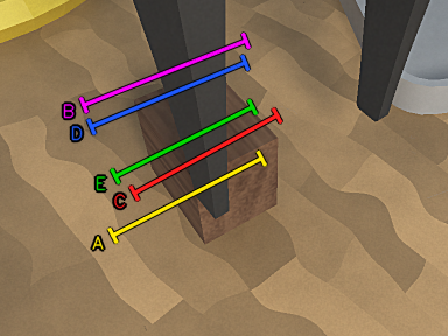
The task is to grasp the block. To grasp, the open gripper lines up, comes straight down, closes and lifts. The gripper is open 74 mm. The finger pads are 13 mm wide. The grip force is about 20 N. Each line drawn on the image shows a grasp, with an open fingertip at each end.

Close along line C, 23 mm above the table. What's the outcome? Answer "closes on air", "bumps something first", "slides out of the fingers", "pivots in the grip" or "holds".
holds
